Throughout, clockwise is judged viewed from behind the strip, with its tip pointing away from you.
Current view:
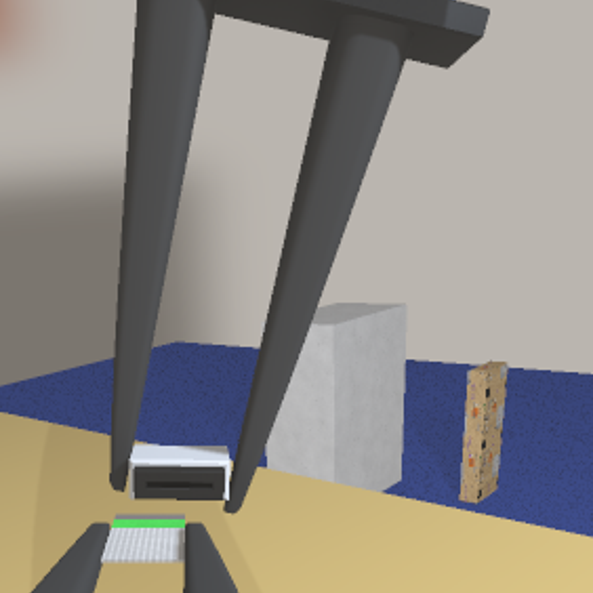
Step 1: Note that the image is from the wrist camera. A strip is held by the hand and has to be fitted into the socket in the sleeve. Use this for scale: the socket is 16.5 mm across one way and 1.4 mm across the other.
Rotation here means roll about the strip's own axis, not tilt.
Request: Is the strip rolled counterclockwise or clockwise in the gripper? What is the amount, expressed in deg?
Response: 0°
